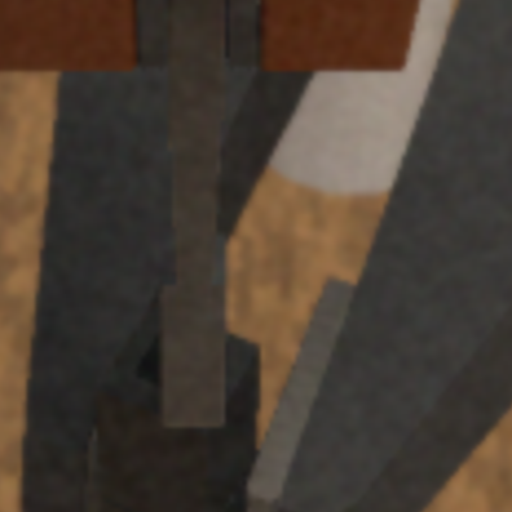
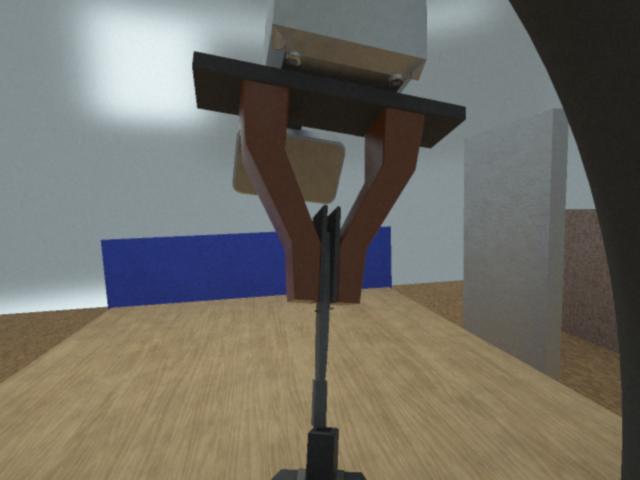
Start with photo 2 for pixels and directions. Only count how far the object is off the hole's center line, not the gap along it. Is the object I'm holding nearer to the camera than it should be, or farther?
It's farther than it should be.
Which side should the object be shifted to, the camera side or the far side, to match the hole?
The camera side, 2.9 mm.
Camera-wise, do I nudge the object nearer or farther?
nearer
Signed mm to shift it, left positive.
-1.6 mm
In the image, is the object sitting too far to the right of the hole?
No
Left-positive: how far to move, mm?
-1.6 mm
